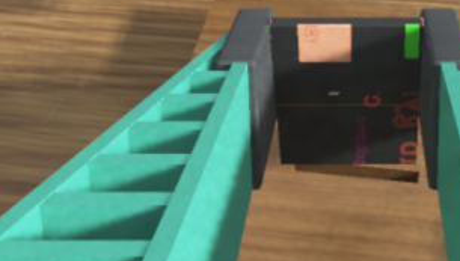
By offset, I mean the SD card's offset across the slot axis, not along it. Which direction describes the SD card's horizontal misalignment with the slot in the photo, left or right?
Left

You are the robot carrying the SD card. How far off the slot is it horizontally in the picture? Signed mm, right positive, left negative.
-1 mm

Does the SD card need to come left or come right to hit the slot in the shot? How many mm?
Right, 1 mm

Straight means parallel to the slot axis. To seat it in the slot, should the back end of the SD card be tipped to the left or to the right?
left

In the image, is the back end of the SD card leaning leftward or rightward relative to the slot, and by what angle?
Rightward, 2°

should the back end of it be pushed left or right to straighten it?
left

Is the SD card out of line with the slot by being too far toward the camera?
Yes

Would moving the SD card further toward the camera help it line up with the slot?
No

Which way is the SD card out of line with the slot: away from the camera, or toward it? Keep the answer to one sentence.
It is out of line toward the camera.

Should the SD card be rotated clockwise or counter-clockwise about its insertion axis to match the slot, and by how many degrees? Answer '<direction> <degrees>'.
clockwise 8

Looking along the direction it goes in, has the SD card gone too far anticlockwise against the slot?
Yes

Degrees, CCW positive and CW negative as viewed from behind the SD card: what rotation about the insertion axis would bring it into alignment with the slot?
-8°

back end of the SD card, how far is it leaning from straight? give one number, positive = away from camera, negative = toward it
+8°

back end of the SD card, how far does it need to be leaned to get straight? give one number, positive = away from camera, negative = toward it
-8°
